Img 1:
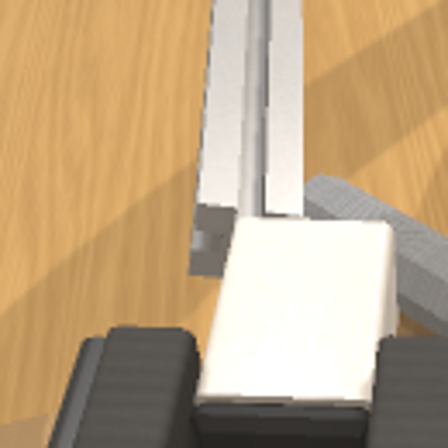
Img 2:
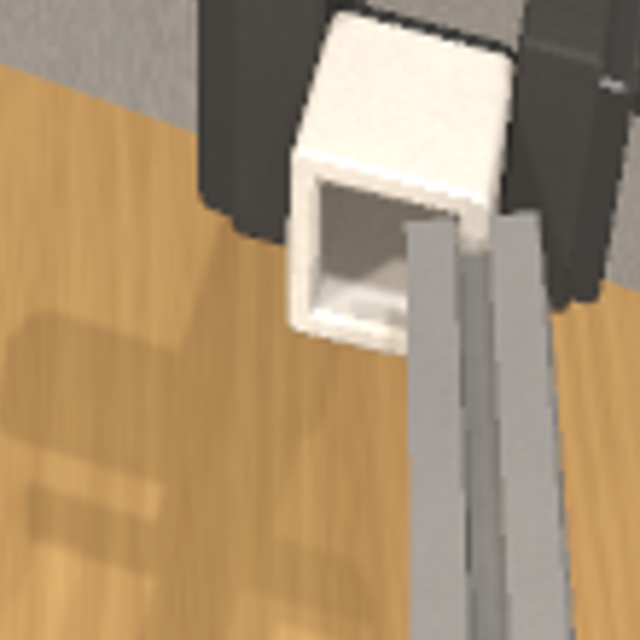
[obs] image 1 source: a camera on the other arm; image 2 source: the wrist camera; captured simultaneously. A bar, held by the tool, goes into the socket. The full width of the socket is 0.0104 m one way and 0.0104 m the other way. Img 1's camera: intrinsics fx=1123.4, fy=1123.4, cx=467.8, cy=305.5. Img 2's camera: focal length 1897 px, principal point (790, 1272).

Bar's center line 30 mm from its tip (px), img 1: (252, 62)
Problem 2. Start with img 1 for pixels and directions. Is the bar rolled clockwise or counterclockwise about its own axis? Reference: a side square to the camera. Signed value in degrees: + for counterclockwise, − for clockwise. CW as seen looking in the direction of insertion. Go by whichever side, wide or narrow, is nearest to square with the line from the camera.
5.6
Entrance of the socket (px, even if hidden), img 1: (320, 271)
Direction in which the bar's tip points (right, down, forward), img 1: [0.10, 0.75, -0.66]
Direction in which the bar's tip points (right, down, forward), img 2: [-0.11, -0.86, 0.49]
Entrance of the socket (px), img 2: (385, 267)
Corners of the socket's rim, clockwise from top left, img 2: (320, 185), (458, 220), (445, 344), (315, 313)
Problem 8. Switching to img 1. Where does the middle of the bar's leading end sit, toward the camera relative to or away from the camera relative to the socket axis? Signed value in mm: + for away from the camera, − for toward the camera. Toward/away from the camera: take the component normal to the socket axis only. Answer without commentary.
0.0
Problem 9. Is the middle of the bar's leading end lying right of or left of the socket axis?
Left
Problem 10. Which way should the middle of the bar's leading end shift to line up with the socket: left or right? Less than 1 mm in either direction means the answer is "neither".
Right
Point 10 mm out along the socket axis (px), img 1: (331, 201)
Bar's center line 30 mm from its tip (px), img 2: (493, 536)
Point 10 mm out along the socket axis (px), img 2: (368, 342)
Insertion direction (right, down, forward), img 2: [0.02, -0.85, 0.53]
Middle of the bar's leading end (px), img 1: (244, 246)
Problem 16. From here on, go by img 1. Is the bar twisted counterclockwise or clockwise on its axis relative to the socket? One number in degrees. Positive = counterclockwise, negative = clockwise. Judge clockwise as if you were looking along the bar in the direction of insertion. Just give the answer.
14.7
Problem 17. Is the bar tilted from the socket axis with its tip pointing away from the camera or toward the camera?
Toward
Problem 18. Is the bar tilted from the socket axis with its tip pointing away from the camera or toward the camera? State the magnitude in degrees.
Toward, 2.1°
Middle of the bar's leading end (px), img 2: (481, 279)
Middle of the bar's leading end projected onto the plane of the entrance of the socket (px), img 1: (242, 255)
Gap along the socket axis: 1.3 mm
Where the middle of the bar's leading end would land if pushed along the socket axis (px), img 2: (483, 269)
